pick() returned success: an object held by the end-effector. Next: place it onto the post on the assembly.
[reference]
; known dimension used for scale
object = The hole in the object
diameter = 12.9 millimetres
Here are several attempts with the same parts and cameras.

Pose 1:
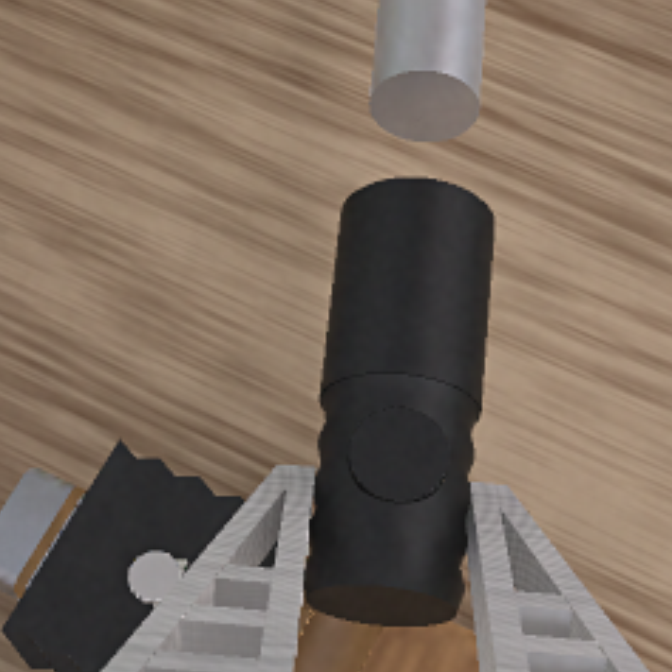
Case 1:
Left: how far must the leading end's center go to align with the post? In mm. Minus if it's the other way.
0
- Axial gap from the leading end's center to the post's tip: 14 mm

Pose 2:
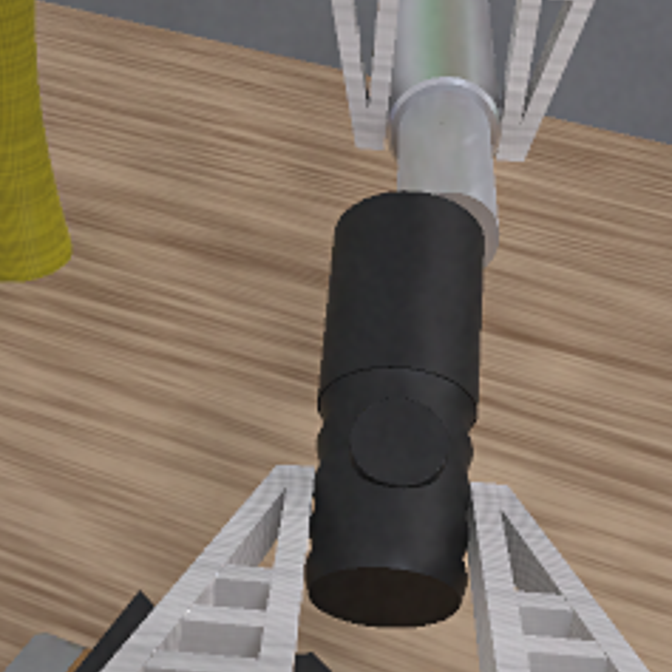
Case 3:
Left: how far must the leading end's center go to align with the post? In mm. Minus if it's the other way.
-4
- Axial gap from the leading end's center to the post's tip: 12 mm

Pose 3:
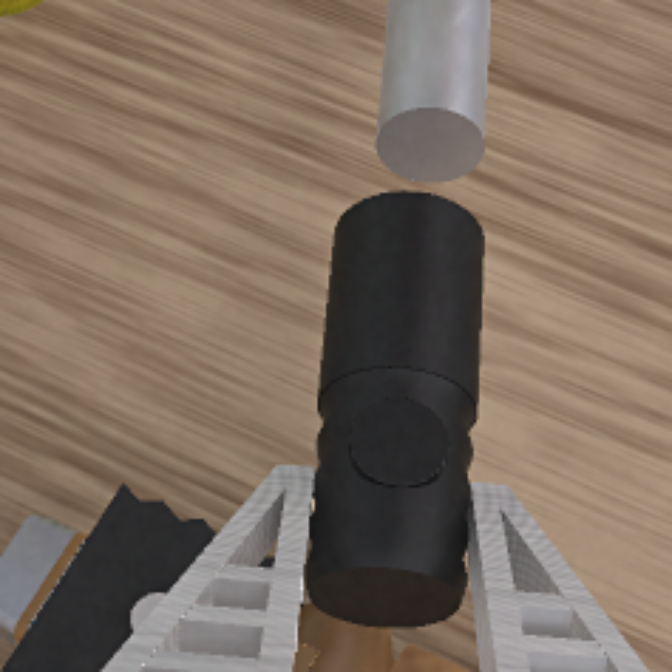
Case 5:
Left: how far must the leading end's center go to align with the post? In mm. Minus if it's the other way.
-2
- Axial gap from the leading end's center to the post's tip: 12 mm

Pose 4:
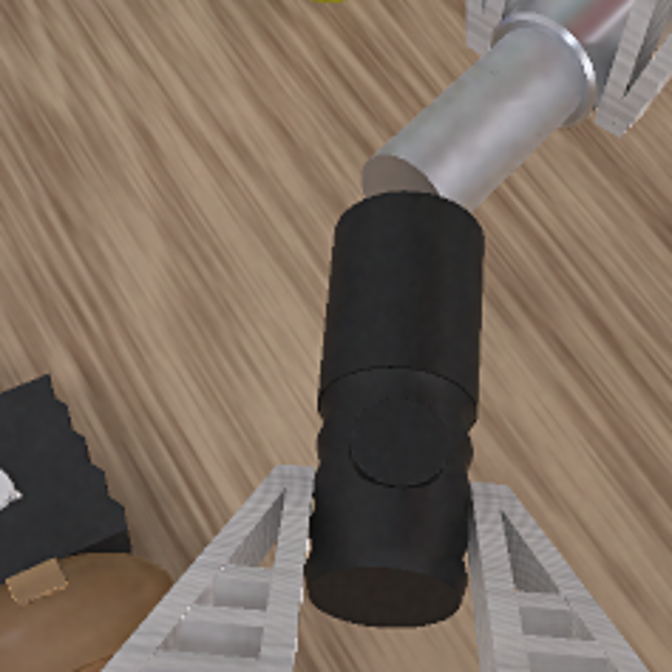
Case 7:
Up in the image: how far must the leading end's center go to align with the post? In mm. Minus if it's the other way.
+3
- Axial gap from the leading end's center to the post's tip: 5 mm

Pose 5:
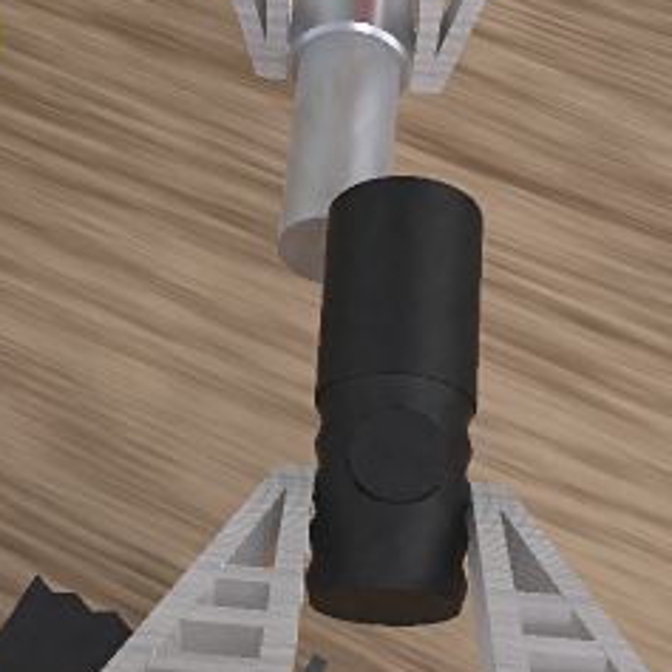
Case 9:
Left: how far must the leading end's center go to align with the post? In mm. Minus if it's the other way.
+8
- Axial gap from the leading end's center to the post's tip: 2 mm

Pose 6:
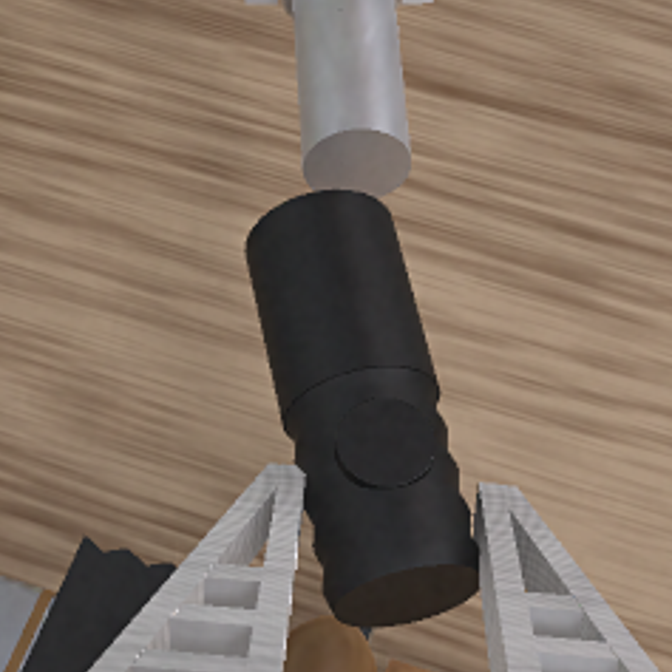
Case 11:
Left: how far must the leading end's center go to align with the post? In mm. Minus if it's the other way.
-5
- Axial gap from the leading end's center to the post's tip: 9 mm
